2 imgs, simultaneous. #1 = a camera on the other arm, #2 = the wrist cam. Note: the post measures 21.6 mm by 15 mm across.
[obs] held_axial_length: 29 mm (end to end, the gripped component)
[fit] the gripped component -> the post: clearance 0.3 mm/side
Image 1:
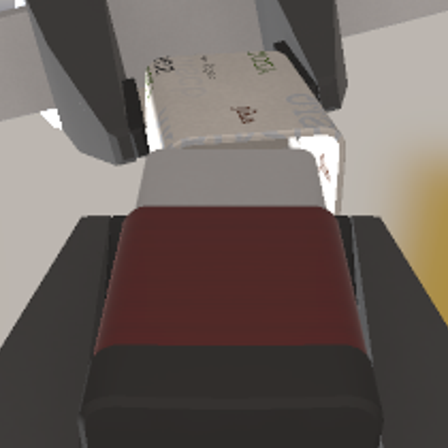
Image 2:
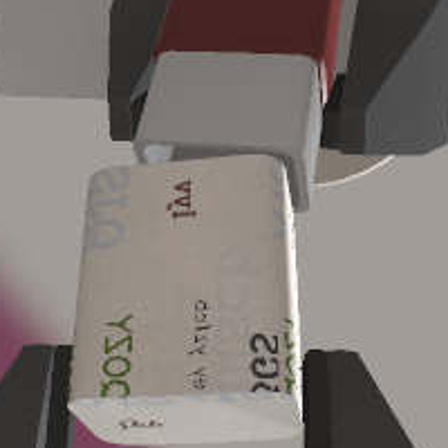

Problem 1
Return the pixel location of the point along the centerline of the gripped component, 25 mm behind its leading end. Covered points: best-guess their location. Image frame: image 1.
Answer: (223, 114)
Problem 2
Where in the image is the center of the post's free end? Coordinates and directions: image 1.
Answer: (230, 200)
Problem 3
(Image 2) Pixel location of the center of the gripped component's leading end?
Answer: (193, 199)
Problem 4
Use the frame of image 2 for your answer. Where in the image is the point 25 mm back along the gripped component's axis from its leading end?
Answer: (190, 386)
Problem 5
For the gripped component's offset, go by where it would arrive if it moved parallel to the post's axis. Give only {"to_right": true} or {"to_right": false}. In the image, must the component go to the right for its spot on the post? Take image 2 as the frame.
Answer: {"to_right": true}
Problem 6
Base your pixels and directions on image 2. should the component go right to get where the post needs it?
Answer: yes
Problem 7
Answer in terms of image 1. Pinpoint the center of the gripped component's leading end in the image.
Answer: (256, 192)
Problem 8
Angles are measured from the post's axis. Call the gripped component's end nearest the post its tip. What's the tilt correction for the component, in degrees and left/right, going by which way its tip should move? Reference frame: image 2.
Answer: 9.9° right
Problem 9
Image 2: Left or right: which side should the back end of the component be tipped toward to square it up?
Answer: Left
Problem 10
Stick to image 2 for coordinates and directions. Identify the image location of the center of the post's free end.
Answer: (223, 178)
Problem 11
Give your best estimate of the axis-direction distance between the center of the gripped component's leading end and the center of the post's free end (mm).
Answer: 3.1 mm
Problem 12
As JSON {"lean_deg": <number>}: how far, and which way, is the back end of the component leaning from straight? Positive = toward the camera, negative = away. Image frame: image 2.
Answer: {"lean_deg": 3.5}
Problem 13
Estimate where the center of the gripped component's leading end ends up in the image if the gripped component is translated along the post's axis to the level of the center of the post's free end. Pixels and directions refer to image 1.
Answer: (257, 204)
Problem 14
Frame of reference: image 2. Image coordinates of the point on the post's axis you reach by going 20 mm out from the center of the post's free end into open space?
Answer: (192, 322)
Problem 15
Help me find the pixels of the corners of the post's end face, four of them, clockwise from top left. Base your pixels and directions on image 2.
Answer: (128, 139), (303, 149), (310, 214), (155, 202)
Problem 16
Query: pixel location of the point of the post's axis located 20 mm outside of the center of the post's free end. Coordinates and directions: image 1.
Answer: (230, 133)
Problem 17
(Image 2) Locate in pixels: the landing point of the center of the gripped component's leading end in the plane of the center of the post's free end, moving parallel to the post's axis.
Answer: (198, 179)
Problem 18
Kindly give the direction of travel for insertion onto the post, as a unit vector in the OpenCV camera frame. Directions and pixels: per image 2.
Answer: [0.19, -0.82, 0.55]
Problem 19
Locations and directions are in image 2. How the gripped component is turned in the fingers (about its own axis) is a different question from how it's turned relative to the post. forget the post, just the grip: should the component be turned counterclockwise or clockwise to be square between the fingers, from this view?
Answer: clockwise
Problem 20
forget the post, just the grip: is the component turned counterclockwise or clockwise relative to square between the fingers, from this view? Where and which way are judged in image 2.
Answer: counterclockwise
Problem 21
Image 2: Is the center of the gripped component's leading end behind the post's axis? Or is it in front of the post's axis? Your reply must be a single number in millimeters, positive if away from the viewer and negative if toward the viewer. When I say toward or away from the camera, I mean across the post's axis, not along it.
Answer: 1.5
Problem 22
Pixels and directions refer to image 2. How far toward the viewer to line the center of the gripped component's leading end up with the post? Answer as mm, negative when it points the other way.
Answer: 1.5
